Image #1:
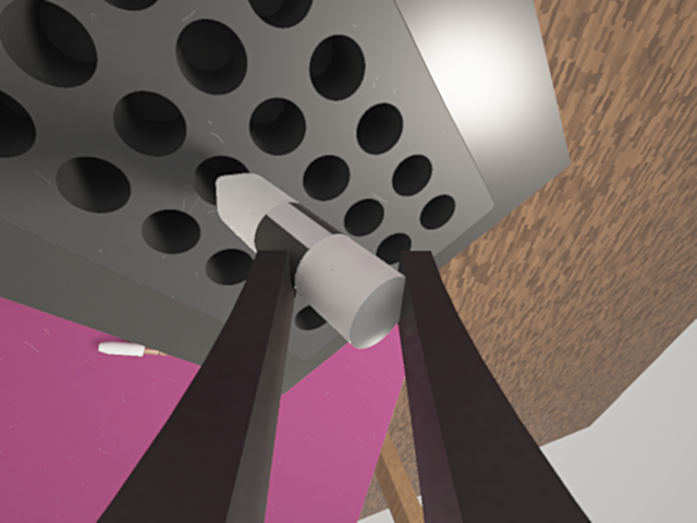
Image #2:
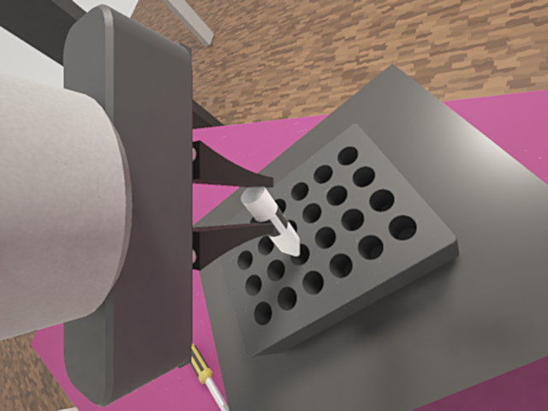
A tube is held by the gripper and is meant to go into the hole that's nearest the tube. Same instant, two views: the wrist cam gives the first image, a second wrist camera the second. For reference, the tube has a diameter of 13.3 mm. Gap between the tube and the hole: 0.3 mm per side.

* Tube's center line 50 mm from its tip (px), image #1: [356, 292]
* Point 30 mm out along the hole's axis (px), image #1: [237, 250]

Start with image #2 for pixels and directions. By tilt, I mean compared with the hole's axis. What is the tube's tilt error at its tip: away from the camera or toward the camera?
The tip is off by 5° toward the camera.
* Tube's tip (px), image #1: [222, 182]
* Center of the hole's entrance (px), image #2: [299, 254]

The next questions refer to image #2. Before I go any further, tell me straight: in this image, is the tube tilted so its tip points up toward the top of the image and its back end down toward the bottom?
No

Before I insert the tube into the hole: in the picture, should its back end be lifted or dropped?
Dropped
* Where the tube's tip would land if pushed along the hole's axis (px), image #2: [298, 254]
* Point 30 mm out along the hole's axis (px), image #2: [273, 243]
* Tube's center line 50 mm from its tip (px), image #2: [258, 201]
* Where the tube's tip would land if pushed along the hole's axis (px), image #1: [222, 179]
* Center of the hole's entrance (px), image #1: [223, 182]
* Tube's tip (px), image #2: [296, 253]

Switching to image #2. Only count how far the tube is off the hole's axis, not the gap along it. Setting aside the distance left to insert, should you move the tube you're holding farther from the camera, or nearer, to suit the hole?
Nearer

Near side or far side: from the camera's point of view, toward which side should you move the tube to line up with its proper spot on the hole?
Near side

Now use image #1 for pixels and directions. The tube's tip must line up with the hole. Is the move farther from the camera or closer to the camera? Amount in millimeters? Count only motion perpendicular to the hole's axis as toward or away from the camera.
Farther, 1 mm
